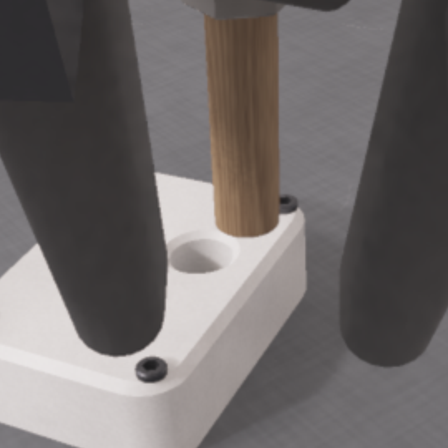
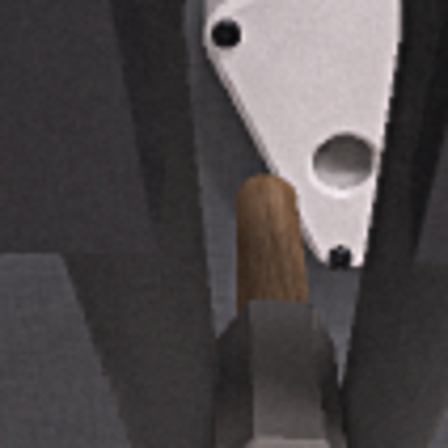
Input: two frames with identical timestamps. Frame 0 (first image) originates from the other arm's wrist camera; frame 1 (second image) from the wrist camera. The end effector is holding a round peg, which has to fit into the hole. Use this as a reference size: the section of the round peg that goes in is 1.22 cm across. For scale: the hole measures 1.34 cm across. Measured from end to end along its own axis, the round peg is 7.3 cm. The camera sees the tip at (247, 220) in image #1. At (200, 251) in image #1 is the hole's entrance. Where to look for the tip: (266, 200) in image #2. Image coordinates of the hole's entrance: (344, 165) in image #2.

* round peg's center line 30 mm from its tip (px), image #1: (242, 70)
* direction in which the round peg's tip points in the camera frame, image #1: [0.05, 0.78, 0.63]
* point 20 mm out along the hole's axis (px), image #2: (355, 214)
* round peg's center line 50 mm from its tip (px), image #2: (277, 371)
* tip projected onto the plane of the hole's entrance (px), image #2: (263, 163)
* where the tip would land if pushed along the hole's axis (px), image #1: (251, 287)
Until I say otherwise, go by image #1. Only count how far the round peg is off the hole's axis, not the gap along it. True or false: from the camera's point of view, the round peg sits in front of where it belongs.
True
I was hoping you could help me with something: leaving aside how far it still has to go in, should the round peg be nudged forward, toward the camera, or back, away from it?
back
